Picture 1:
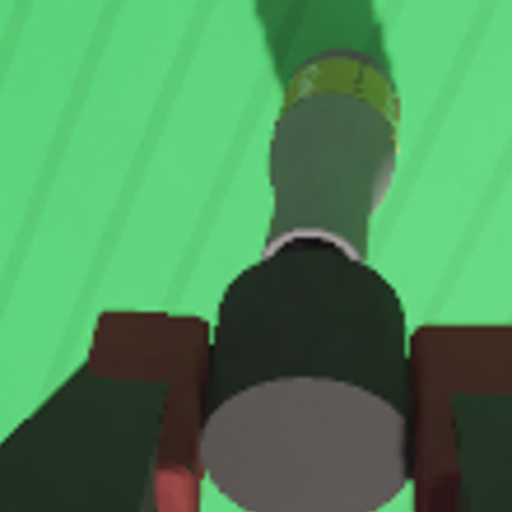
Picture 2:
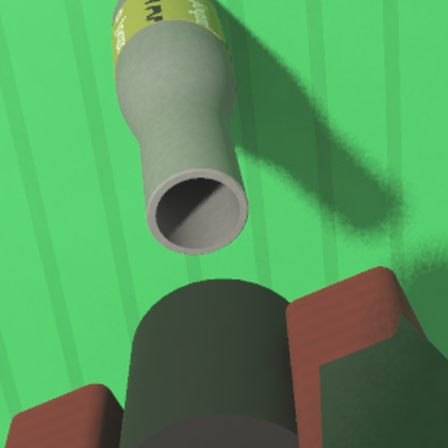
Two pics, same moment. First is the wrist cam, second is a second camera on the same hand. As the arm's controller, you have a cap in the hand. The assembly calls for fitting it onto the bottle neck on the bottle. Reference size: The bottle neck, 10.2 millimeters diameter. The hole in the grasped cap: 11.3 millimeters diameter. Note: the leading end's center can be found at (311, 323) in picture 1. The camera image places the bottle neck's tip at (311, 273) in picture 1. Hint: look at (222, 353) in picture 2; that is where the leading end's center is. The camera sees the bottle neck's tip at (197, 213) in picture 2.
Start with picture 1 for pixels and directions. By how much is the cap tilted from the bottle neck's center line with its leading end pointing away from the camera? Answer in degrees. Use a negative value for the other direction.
-6
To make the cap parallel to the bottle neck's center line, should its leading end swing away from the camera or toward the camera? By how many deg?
Away, 6 degrees
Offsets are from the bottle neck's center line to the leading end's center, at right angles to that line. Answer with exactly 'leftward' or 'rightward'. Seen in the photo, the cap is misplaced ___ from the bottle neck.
rightward
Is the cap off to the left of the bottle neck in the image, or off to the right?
It's off to the right.
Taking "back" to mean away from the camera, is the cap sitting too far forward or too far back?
too far forward
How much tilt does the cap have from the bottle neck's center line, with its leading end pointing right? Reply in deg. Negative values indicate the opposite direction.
-5
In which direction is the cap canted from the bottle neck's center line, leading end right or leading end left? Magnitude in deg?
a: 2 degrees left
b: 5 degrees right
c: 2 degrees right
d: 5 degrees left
d
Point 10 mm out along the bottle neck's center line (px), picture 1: (302, 325)
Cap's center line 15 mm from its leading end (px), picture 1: (308, 438)
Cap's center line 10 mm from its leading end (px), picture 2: (223, 433)
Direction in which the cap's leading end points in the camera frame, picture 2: [-0.01, -0.41, 0.91]
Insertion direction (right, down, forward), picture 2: [-0.13, -0.47, 0.87]
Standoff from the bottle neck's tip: 15.9 mm
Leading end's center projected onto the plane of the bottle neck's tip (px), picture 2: (204, 246)
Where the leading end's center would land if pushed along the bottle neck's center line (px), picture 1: (325, 240)
